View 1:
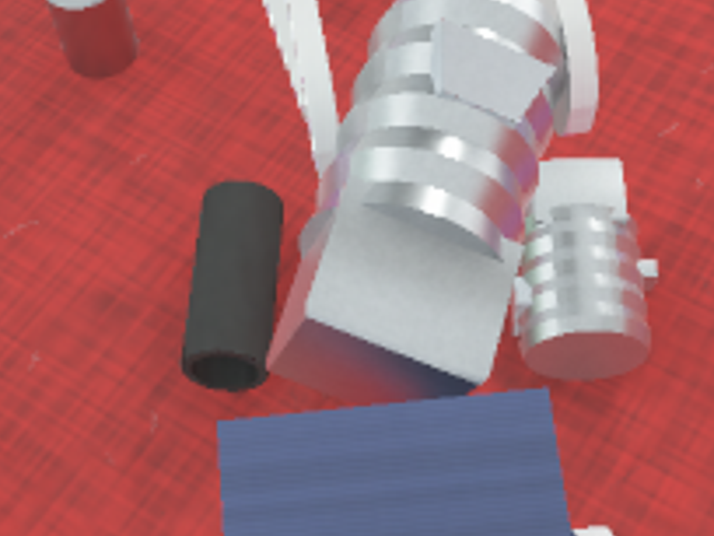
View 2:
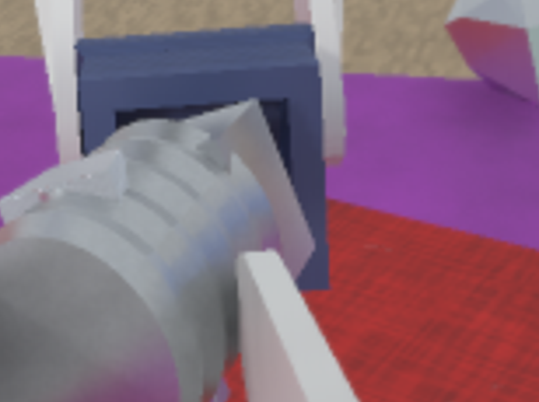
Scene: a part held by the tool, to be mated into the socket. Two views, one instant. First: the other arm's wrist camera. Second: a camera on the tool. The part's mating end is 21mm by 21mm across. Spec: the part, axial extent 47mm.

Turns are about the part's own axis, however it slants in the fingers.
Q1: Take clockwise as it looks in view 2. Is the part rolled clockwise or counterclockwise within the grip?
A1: counterclockwise
